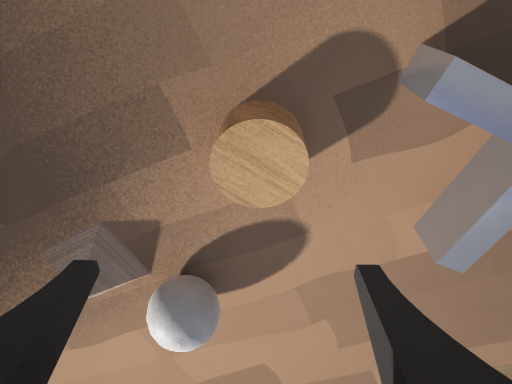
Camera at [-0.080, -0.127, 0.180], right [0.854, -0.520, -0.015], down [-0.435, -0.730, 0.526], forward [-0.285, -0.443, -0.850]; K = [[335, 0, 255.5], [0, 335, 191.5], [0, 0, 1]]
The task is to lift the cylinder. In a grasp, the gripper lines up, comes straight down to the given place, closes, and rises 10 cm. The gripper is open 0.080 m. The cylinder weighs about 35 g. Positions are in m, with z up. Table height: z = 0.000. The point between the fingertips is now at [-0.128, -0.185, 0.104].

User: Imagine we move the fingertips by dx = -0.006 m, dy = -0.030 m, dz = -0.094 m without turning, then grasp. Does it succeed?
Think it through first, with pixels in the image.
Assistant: Open fingertips: [193, 189] and [328, 191]
Their height above the table: 0.011 m
Way in: clear.
The fingers overlap it by 0.019 m from their tips.
They meet a corner or a slope.
That's too steep for friction to hold.
Answer: No
